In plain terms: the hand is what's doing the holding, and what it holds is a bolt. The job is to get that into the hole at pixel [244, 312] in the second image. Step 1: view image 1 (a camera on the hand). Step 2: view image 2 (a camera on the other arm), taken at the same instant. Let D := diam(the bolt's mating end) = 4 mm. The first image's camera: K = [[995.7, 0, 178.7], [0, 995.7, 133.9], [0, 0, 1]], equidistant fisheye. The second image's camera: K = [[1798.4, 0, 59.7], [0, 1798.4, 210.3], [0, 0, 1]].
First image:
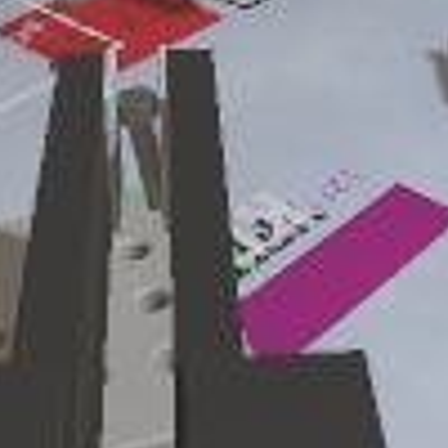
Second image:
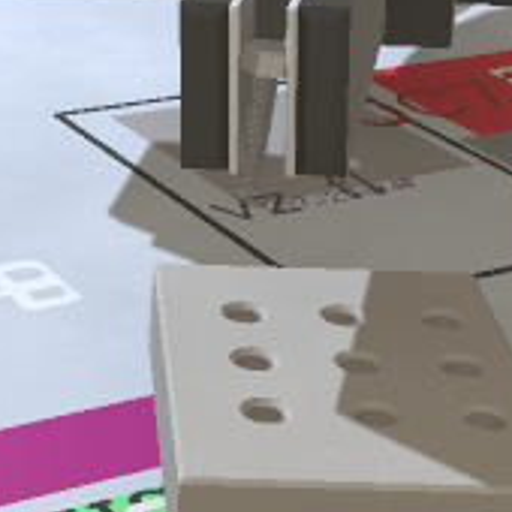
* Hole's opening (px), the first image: (173, 354)
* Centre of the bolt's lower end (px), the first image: (159, 204)
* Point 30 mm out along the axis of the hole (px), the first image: (155, 216)
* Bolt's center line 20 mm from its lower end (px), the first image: (135, 102)
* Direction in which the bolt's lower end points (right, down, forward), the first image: [0.17, 0.81, 0.57]
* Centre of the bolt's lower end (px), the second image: (245, 189)
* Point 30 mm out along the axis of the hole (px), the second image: (260, 124)
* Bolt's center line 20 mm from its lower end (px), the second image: (269, 53)
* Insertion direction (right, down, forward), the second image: [-0.04, 0.92, 0.39]
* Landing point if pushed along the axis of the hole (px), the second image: (232, 343)
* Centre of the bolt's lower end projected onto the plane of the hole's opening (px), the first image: (173, 311)
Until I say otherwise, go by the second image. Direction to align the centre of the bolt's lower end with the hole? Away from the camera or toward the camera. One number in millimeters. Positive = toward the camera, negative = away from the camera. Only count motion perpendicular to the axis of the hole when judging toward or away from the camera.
-10.6
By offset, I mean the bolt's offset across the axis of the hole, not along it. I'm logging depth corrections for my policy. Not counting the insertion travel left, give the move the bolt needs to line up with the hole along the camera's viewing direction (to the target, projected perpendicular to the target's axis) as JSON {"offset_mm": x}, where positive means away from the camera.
{"offset_mm": 10.6}
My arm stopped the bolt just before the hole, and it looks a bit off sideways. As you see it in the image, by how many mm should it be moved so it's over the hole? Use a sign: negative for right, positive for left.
-1.3 mm
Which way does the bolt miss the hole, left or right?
left
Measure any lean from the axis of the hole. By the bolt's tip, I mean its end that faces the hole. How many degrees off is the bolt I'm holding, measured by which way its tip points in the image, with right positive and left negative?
-5°
